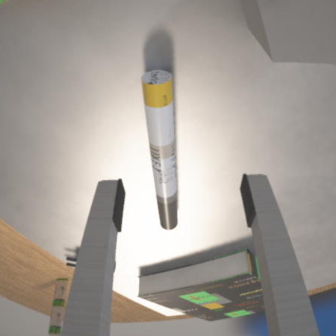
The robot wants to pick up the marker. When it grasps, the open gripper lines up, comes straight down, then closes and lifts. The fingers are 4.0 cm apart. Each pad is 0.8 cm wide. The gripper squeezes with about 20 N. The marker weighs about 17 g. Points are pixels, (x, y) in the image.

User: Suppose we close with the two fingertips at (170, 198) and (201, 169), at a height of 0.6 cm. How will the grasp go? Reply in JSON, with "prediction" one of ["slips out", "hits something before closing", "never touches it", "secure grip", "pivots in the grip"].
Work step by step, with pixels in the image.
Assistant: Way in: a finger hits the marker at (166, 207).
Answer: {"prediction": "hits something before closing"}
